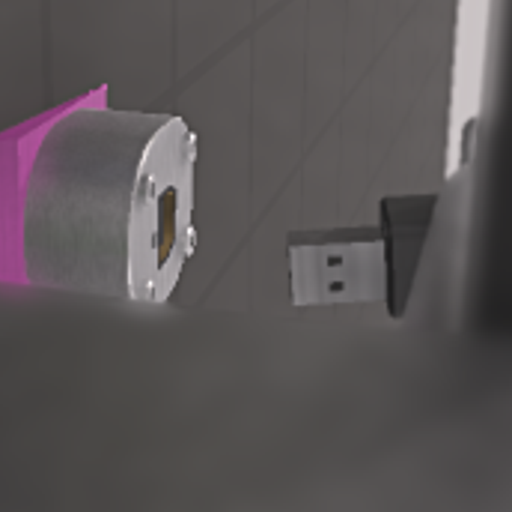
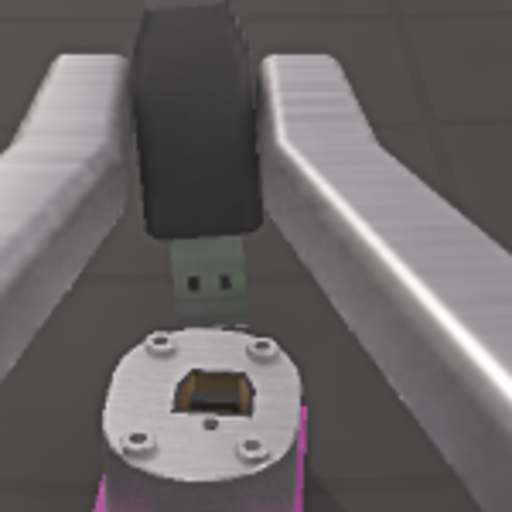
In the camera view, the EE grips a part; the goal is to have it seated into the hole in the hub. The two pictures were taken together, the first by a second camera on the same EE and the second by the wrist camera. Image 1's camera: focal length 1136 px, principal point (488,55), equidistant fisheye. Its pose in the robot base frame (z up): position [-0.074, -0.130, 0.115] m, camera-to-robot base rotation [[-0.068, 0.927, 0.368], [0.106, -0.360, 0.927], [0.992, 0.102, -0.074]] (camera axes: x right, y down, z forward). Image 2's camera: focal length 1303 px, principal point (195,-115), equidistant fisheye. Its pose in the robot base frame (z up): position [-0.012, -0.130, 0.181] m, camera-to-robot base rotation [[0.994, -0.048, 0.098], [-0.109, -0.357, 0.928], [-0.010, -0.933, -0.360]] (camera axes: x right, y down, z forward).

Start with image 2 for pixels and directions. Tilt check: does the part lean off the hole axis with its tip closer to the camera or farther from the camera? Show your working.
If it were straight, the part would be seen about 56° from end-on
It's seen about 66° from end-on
Its back end leans 66 - 56 = 10° farther from the camera, so its tip points closer to the camera
Final answer: Closer
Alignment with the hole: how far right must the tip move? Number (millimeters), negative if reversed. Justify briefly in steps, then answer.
Tip at (213,315), hole at (215,392)
Gap along the axis ≈ 18.1 mm
Pushed straight in, it lands at (212,434)
Its miss has a component of 2.2 px left
Scale that way ≈ 7.99 px/mm
Offset = 2.2 / 7.99 = 0.3 mm
Final answer: +0.3
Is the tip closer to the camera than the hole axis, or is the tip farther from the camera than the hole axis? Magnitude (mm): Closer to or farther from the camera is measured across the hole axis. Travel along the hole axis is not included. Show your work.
Image 2: tip at (213,315), hole at (215,392)
Image 1: tip at (288,263), hole at (166,223)
Let g be the gap along the axis, d the offset away from image 2's camera, and s the offset to the right in image 2
s ≈ -0.3 mm
In image 2 it looks 9.0 mm out along the axis: 0.79 g + 0.61 d = 9.0
In image 1 it looks 15.6 mm out along the axis: 0.97 g + 0.22 d + 0.1 s = 15.6
Solving: g = 18.1 mm, d = -8.7 mm
Final answer: Closer, 8.7 mm
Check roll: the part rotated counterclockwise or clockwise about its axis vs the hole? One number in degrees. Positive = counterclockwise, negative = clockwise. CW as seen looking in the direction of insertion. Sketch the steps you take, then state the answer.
Across its tip, its midline runs from (179,318) to (248,313)
Matched to the hole, that would run from (179,316) to (248,314)
So it's rolled about 6° counterclockwise
Final answer: +6
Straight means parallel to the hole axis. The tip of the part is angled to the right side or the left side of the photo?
It is angled to the right side.
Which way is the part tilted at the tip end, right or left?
Right
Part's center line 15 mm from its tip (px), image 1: (407,256)
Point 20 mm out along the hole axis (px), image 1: (313,239)
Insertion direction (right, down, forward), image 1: [-1.00, -0.09, -0.02]
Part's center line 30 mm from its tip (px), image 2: (191,67)
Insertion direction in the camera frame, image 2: [0.00, 0.96, 0.27]
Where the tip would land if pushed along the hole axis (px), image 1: (149,247)
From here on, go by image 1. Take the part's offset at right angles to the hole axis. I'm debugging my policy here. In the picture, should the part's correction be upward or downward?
Upward
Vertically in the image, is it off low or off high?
Low
